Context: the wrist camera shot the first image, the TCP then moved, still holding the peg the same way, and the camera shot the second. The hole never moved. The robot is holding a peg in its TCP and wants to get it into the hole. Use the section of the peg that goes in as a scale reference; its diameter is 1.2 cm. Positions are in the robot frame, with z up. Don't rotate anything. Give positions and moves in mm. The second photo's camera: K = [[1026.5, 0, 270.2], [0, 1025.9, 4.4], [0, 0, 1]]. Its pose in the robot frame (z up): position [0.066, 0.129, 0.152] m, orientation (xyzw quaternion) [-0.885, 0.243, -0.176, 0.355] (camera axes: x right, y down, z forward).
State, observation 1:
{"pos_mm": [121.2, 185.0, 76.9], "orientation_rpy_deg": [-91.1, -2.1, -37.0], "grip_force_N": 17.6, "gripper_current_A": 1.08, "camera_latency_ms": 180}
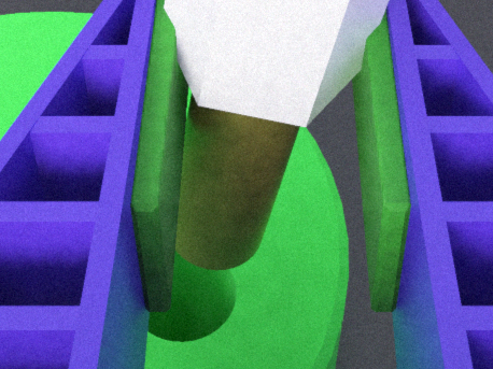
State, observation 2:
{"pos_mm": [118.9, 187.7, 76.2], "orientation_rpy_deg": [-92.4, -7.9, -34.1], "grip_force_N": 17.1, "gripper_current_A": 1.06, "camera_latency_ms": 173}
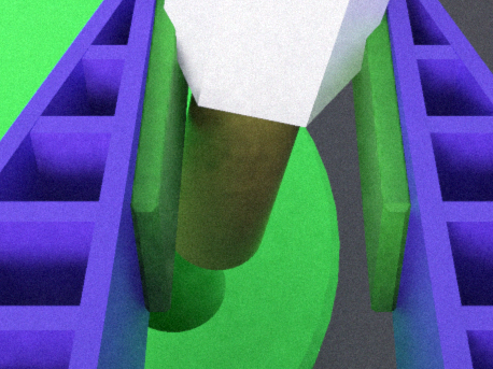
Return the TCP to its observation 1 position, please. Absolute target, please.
[121.2, 185.0, 76.9]
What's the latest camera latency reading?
173 ms
